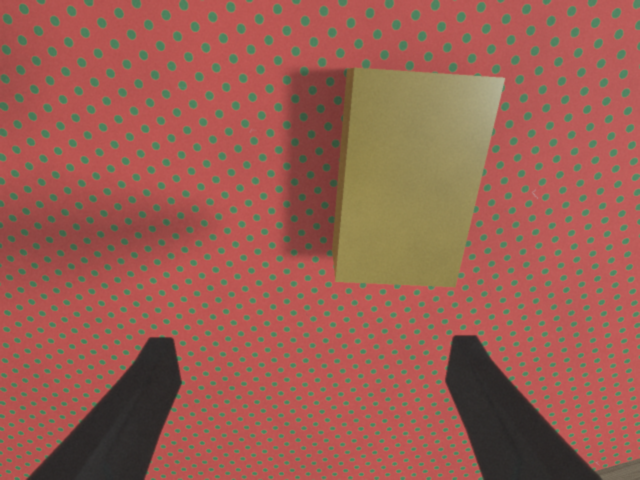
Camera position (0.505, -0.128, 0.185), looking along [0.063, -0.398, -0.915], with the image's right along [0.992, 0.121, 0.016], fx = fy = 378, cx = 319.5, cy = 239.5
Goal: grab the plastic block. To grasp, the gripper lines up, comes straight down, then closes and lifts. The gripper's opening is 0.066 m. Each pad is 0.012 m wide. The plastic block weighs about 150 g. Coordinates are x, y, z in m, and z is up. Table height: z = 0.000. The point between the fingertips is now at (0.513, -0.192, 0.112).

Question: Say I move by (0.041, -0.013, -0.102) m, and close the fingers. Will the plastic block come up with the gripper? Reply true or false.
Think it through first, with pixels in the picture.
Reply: Open fingertips: (326, 248) and (454, 247)
Their height above the table: 0.010 m
Way in: clear.
The fingers overlap it by 0.024 m from their tips.
Width at the pads: 0.056 m
Once gripped, the pads press on it head-on.
Weight: about 150 g
Center of mass: (402, 180), 0.037 m horizontally from the middle of where it's gripped
The pads can hold that.
Answer: true
